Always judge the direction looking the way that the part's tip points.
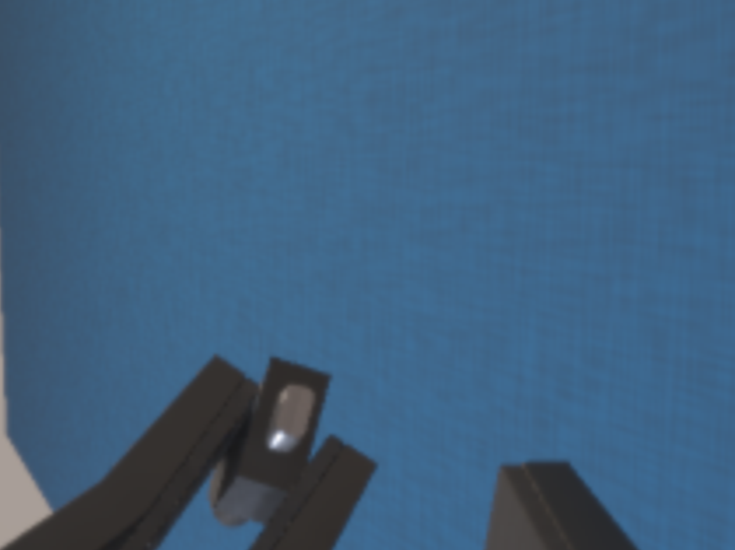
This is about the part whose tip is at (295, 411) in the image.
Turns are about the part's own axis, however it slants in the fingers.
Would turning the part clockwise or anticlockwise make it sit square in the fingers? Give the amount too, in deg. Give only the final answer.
19° anticlockwise

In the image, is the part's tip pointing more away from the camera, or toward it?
toward

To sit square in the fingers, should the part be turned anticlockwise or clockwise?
anticlockwise
